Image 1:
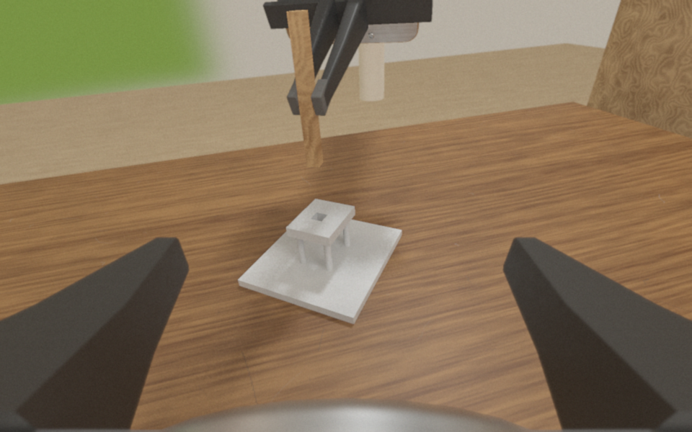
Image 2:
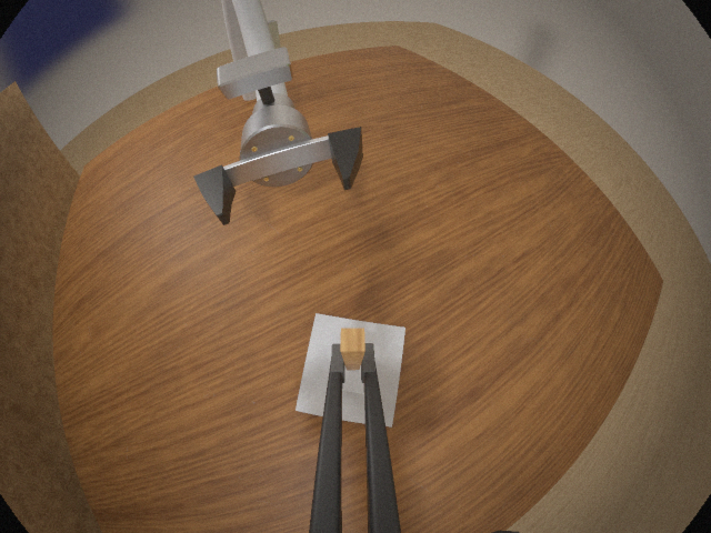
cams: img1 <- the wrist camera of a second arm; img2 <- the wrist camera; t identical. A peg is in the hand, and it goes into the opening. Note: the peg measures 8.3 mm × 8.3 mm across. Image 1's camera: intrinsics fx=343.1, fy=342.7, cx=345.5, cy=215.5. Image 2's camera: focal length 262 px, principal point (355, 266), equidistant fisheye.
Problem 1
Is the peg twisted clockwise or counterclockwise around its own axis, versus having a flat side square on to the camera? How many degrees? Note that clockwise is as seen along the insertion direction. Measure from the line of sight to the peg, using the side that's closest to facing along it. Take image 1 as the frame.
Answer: Unclear from this view: somewhere between 48° clockwise and 11° clockwise. A closer look or another angle would help.
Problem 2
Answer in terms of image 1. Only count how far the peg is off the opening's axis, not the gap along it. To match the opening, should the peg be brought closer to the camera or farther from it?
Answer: Closer
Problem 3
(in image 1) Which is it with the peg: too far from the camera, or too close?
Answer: Too far from the camera, 1 mm.
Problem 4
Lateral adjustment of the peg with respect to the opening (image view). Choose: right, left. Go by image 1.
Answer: Left
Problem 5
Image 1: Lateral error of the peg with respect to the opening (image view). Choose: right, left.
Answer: Right
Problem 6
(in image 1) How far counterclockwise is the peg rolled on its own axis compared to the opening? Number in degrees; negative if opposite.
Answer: 10
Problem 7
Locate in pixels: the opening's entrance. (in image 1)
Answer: (319, 216)
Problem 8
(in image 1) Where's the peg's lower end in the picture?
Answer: (315, 164)
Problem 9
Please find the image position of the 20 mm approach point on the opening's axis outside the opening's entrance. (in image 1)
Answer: (316, 192)
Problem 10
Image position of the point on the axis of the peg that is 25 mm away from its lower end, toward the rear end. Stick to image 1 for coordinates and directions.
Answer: (310, 126)
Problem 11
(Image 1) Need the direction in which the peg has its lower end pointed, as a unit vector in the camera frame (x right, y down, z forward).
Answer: [0.06, 0.84, 0.55]
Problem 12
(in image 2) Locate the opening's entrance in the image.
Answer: (354, 366)
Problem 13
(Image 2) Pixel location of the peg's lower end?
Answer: (352, 363)
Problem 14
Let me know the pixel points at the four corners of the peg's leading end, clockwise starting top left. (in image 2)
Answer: (346, 357), (359, 357), (359, 369), (346, 370)
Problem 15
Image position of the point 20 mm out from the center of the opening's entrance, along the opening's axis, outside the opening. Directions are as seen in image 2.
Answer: (354, 363)
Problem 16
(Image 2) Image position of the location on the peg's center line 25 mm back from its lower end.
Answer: (352, 359)
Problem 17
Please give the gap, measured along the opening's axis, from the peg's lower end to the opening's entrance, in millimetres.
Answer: 40
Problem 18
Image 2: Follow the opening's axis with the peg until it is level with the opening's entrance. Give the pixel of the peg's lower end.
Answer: (353, 368)
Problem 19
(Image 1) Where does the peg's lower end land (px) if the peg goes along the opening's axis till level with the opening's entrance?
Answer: (321, 215)
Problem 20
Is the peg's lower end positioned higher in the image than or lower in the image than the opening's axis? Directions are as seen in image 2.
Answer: Lower
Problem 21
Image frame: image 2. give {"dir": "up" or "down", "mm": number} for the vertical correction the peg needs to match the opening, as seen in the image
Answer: {"dir": "up", "mm": 2}
